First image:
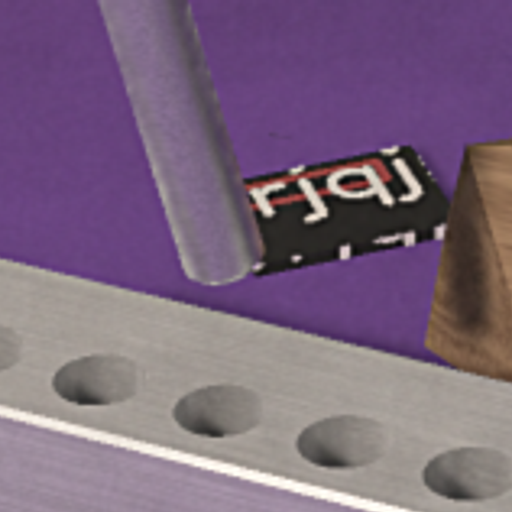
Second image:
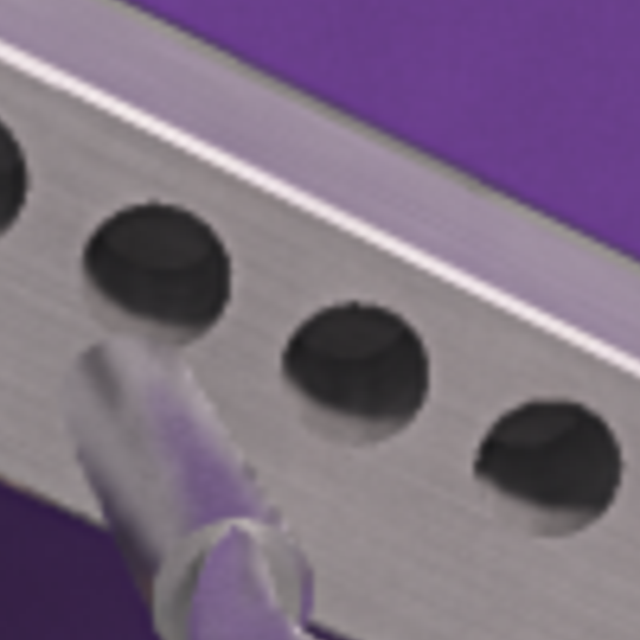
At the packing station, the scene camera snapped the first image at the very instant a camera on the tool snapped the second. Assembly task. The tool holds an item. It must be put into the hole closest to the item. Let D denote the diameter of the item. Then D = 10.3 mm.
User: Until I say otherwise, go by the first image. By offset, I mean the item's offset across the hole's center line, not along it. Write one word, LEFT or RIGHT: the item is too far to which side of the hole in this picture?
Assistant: RIGHT
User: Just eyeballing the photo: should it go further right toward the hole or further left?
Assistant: It should go further left.
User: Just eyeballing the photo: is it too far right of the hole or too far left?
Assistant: It's too far right.
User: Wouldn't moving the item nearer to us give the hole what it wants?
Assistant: Yes
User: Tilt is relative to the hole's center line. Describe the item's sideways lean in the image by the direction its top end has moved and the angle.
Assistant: Left, 11°
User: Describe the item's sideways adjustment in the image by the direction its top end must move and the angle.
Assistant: Right, 11°
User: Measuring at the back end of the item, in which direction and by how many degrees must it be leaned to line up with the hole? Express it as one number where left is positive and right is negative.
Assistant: -11°
